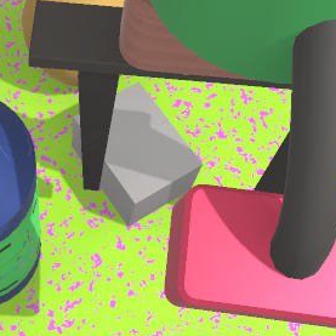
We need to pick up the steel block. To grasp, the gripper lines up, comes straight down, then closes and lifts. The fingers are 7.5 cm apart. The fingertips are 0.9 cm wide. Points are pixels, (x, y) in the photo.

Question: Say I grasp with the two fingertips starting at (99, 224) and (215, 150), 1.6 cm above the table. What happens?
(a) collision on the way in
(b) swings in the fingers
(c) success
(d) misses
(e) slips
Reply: c
